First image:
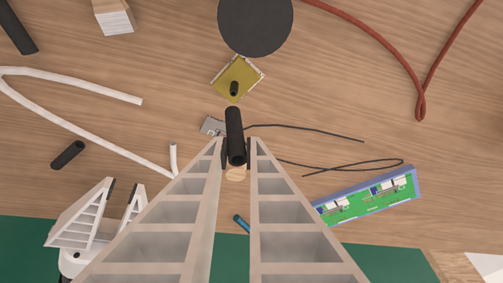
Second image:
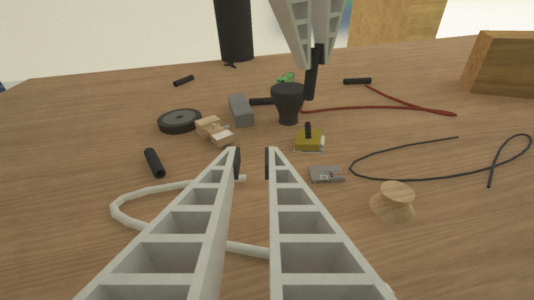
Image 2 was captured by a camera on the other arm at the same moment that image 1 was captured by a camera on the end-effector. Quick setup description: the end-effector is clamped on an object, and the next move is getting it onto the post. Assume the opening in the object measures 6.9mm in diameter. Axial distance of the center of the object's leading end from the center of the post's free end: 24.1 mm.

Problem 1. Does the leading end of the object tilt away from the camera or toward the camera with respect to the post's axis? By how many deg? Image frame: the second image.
0 degrees
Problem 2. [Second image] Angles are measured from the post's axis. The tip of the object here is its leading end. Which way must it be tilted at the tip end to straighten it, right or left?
right
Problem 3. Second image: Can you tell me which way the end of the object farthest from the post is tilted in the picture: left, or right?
Right
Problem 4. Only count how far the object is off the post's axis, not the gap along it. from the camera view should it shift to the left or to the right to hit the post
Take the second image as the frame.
to the left
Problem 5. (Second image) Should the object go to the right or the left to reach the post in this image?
The left
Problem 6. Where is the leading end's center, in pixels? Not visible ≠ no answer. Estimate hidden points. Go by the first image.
(232, 111)
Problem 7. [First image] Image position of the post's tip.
(233, 93)
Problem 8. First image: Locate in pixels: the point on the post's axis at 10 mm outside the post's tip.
(232, 100)
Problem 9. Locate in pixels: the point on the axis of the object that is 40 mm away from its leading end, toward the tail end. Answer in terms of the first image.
(237, 157)
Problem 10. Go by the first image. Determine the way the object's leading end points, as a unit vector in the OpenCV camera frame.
[-0.12, -0.68, 0.72]
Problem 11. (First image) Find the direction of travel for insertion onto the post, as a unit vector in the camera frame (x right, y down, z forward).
[0.00, -0.61, 0.80]
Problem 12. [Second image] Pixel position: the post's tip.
(307, 122)
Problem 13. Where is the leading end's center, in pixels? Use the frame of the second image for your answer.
(308, 98)
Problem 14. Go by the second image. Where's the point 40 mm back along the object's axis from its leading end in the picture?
(314, 51)
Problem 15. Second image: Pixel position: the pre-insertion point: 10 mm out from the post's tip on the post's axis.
(307, 113)
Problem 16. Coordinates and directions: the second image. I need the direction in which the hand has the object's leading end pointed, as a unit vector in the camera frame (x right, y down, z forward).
[-0.02, 0.83, 0.56]
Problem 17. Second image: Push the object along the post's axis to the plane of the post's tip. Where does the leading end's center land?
(309, 123)
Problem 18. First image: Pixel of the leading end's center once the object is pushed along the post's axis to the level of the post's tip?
(234, 95)
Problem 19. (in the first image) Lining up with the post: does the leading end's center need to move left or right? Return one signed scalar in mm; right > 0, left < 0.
-1.1
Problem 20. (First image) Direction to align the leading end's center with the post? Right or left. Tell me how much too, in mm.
left, 1.1 mm
